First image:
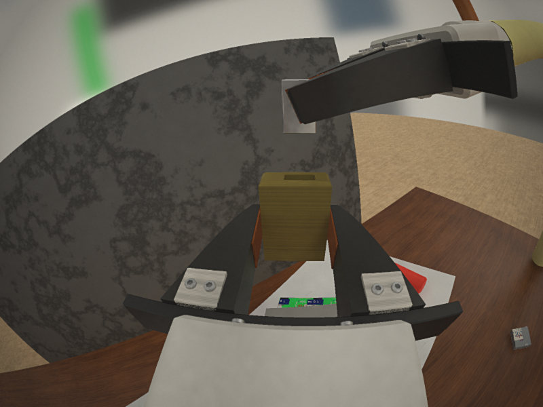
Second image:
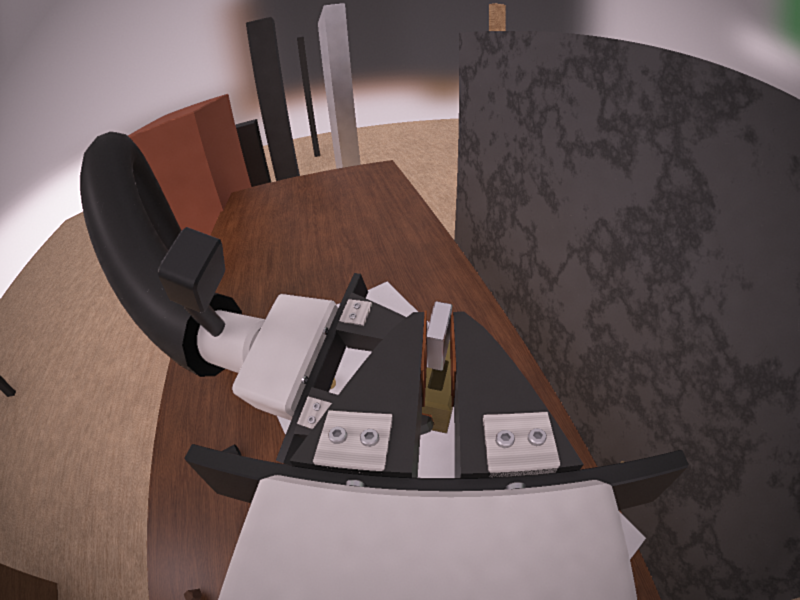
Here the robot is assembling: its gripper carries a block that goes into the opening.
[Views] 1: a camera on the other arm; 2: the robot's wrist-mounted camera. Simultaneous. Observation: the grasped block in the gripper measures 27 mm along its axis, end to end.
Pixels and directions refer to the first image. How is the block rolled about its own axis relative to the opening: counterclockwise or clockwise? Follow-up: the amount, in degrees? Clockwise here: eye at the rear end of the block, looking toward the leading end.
0 degrees

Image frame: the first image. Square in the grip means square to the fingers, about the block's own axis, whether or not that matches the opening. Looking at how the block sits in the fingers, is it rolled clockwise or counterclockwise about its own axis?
Clockwise

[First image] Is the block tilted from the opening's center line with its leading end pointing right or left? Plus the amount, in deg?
0 degrees
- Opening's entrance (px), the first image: (299, 177)
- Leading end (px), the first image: (299, 132)
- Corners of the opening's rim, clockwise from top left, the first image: (284, 174), (314, 174), (315, 180), (283, 179)
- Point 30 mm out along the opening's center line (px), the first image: (299, 121)
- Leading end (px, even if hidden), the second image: (438, 352)
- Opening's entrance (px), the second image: (438, 374)
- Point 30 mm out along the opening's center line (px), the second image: (438, 346)
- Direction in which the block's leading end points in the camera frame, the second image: [0.09, 0.58, 0.81]
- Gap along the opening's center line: 24 mm
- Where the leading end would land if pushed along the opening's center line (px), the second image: (438, 374)
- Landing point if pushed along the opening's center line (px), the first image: (299, 177)
